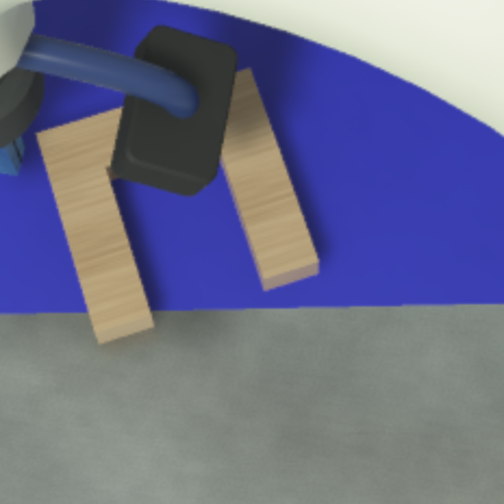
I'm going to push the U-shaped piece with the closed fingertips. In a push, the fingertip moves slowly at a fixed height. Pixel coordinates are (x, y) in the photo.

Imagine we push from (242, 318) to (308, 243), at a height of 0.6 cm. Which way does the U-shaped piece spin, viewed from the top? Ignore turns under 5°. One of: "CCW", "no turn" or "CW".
CCW
